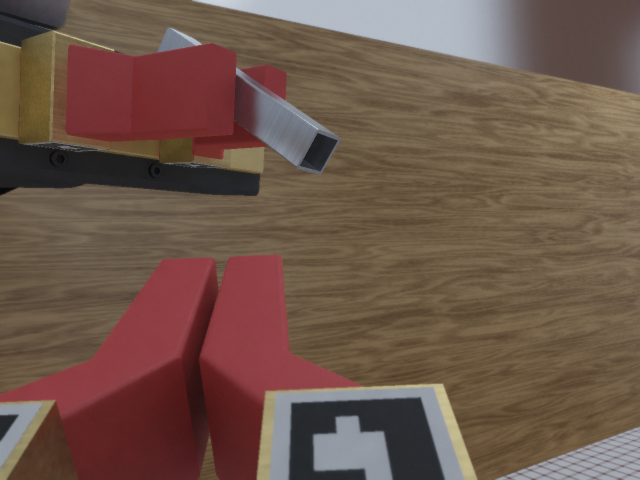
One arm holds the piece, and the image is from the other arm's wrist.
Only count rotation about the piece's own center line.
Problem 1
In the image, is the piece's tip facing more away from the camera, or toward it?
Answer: toward
